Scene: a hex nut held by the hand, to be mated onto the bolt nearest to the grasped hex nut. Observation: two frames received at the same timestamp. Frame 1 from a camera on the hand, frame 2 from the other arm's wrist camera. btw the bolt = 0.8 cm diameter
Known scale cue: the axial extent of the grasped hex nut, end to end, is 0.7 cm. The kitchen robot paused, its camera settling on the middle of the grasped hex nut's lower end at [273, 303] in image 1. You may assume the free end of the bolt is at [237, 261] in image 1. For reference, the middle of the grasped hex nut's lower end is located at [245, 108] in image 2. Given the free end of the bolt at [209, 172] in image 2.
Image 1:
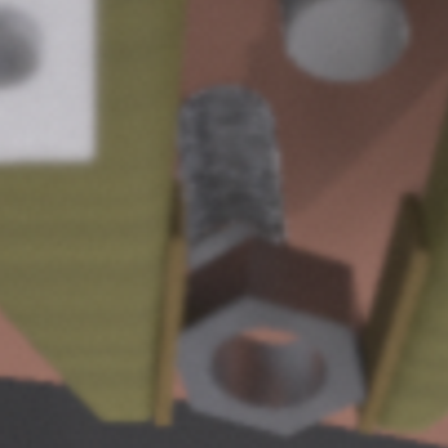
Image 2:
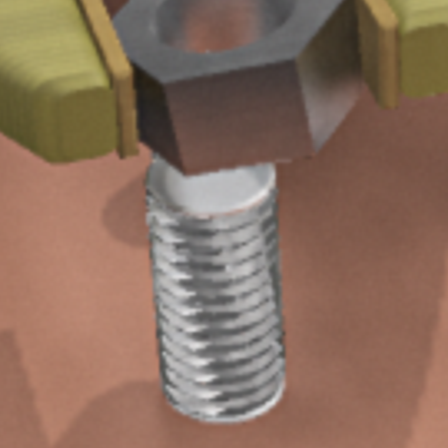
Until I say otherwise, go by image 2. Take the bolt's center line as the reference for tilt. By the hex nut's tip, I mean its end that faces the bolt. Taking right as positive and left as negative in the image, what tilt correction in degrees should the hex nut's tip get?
-8°

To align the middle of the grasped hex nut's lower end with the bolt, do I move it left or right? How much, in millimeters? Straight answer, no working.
left, 2.3 mm
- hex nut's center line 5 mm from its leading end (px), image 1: [269, 352]
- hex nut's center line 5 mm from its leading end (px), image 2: [229, 37]
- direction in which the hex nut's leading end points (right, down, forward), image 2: [0.26, 0.84, 0.48]
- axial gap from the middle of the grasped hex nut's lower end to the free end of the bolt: 4.1 mm
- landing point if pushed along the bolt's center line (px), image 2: [248, 165]
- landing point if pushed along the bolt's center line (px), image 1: [269, 263]
